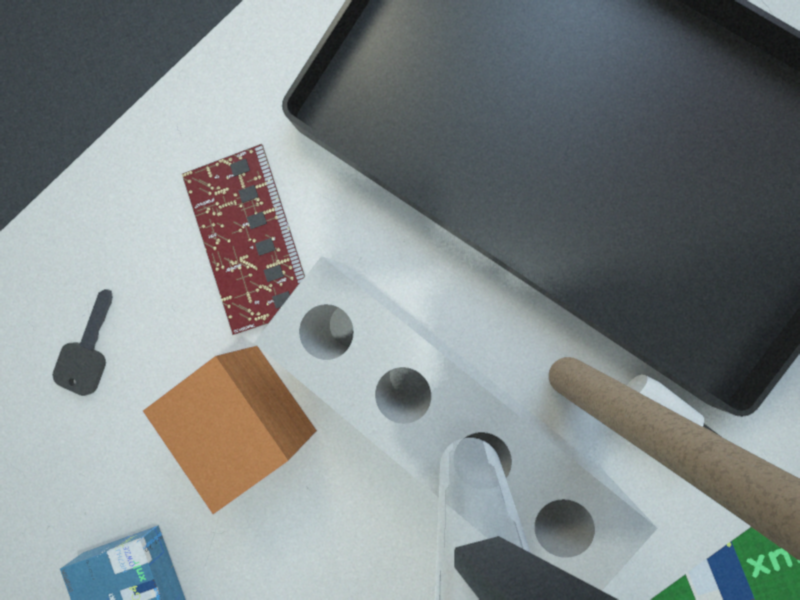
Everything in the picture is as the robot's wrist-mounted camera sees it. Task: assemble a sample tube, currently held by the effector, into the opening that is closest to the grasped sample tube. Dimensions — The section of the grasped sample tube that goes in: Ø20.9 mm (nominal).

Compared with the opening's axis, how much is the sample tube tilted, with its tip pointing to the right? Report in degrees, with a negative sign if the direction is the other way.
0
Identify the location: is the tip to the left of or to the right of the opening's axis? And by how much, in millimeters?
5 mm left
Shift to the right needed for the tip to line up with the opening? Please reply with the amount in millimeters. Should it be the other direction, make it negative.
5
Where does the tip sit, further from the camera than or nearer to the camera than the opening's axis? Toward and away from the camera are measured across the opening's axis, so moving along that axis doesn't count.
nearer
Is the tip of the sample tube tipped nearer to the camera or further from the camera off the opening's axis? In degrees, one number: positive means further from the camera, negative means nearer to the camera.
1
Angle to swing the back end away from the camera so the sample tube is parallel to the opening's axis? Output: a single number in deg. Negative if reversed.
1
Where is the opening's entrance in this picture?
x=482, y=460
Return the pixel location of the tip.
x=470, y=466
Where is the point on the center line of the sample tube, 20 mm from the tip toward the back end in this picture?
x=473, y=491
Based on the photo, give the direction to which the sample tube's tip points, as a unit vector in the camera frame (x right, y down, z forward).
[0.11, 0.00, 0.99]
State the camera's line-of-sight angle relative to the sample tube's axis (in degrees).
21
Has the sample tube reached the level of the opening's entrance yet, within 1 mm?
no
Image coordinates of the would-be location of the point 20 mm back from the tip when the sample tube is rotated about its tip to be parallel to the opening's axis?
x=474, y=492
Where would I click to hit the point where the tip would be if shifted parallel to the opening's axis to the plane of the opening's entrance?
x=468, y=456
